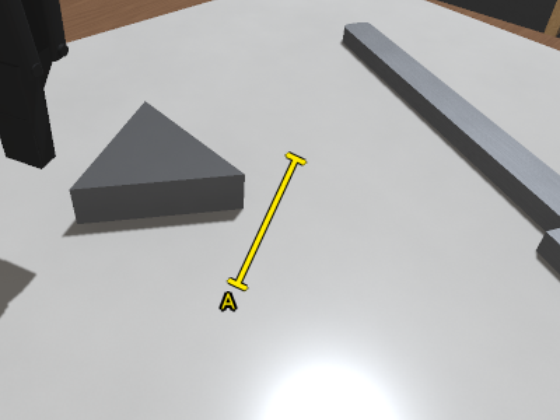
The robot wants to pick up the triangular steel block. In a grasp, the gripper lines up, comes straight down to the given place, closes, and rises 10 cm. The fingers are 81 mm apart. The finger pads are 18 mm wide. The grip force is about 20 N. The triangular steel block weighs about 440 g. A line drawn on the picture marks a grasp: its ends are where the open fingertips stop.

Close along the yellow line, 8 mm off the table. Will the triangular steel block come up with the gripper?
No
